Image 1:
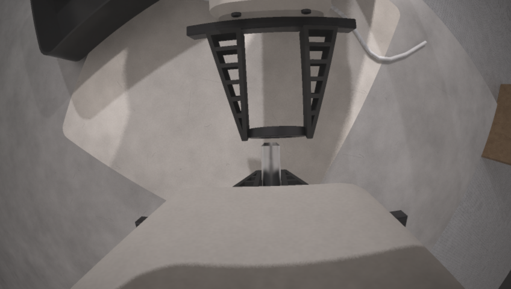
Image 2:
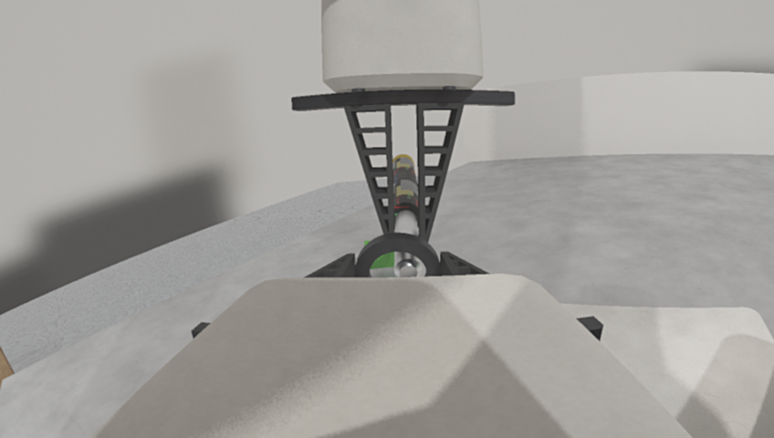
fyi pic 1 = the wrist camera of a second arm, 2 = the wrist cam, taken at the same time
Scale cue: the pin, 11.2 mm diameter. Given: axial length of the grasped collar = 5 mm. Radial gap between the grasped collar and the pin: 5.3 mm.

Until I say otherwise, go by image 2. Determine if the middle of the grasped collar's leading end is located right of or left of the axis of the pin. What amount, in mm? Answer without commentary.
4.1 mm left
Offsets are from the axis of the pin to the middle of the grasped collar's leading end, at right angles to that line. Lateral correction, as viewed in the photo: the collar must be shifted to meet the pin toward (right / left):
Right
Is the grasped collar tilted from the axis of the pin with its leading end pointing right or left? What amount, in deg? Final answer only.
0 deg
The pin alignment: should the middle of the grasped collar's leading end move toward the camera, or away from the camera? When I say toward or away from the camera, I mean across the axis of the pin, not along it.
Away
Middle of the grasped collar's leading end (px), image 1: [277, 137]
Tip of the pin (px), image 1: [270, 142]
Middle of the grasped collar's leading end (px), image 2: [397, 269]
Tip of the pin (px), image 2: [408, 273]
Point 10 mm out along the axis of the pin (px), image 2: [409, 288]
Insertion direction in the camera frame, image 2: [0.03, -0.43, 0.90]
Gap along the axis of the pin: 2.8 mm
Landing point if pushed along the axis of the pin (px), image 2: [397, 265]
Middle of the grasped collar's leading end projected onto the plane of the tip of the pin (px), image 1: [277, 142]
